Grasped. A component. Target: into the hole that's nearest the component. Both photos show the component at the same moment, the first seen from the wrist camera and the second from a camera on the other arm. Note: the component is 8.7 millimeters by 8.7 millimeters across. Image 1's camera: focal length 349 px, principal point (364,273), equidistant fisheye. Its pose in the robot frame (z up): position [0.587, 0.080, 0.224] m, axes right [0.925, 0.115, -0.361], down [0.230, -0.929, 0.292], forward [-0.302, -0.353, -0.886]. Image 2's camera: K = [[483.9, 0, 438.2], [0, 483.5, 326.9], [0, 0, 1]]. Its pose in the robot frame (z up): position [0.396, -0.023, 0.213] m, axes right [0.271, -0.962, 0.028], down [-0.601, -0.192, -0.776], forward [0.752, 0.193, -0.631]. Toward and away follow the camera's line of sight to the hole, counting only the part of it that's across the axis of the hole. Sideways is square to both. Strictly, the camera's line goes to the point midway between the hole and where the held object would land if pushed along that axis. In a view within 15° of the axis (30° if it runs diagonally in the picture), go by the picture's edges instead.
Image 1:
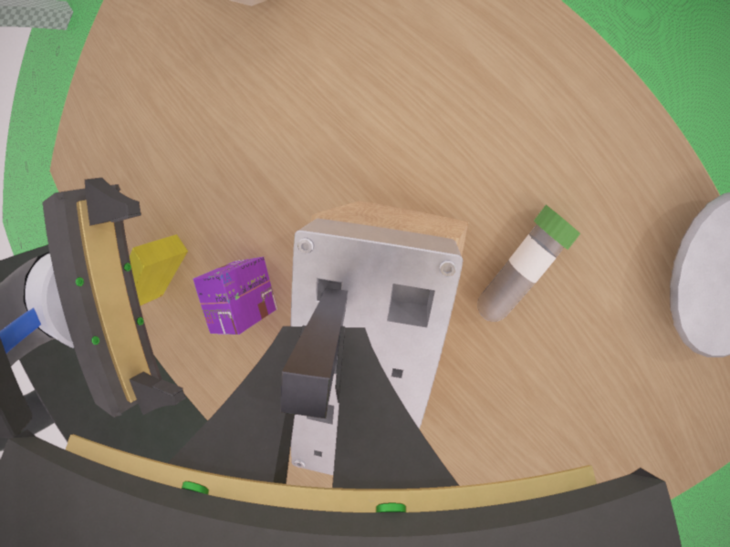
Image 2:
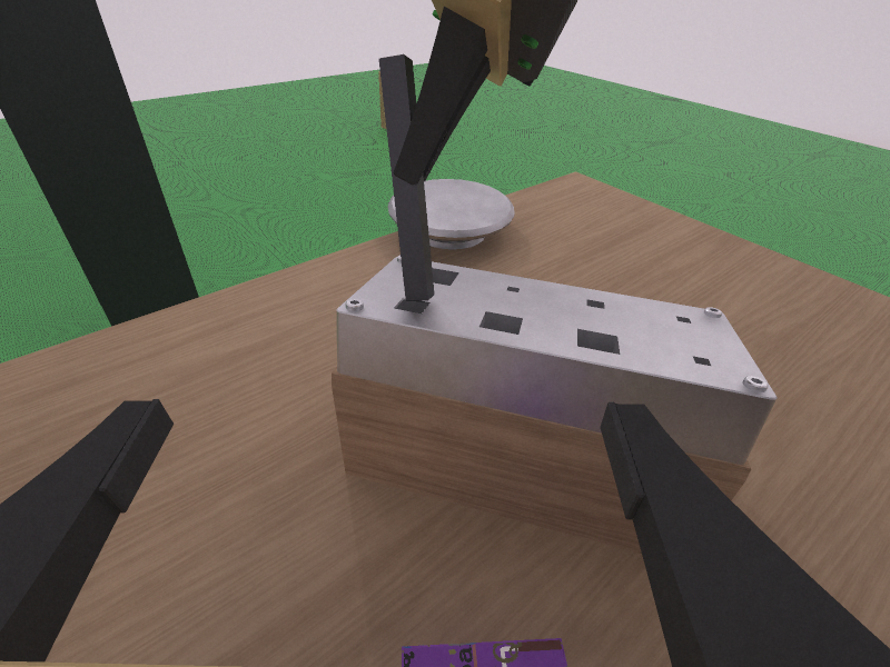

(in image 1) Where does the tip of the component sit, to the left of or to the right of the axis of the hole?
Right
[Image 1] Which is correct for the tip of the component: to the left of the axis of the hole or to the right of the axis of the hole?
Right
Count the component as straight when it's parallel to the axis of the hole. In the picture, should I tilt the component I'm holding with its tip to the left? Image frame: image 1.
No
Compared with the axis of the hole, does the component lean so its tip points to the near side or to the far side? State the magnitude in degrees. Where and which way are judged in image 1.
14.5 degrees to the far side
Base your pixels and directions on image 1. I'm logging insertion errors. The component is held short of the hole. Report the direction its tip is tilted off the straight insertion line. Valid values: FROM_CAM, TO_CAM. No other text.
FROM_CAM
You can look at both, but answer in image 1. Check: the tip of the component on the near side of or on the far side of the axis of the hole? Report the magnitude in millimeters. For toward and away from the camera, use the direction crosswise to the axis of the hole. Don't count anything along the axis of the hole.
0.2 mm to the far side
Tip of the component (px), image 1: (336,299)
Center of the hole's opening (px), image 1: (328,292)
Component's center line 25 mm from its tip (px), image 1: (330,316)
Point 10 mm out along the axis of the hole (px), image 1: (322,302)
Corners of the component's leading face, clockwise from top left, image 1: (326,287), (348,290), (345,311), (324,308)
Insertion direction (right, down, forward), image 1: [0.15, -0.33, 0.93]
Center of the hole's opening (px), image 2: (412,305)
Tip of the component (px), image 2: (420,298)
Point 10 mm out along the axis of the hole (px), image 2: (413,280)
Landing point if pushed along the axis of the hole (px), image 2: (420,302)
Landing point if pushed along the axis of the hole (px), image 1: (337,297)
